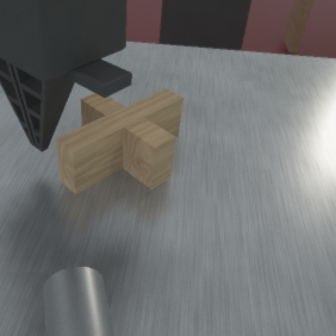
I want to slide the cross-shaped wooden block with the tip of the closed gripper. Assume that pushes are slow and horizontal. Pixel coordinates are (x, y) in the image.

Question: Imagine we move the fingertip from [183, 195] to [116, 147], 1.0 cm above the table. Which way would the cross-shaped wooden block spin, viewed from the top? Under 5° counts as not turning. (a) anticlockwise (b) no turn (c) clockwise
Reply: c
